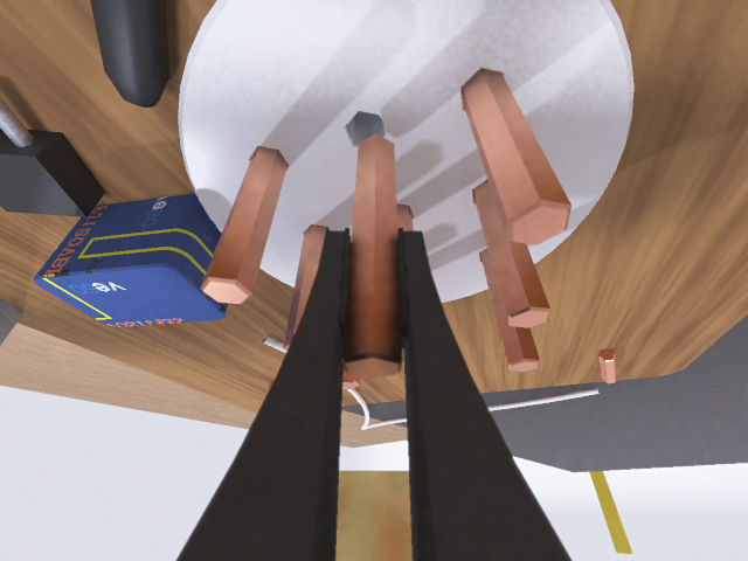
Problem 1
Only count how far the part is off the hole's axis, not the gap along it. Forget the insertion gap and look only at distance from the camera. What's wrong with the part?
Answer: Too far from the camera.

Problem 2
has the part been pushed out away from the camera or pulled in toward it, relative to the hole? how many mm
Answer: pushed out away from the camera, 1.6 mm

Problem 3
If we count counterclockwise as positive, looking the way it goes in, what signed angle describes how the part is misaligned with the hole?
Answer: -19°

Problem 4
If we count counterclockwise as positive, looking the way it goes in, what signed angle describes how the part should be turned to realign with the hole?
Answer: 19°

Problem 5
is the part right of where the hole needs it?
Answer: yes

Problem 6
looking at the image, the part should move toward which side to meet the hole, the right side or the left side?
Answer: the left side

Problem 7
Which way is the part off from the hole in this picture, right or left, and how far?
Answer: Right, 2.7 mm
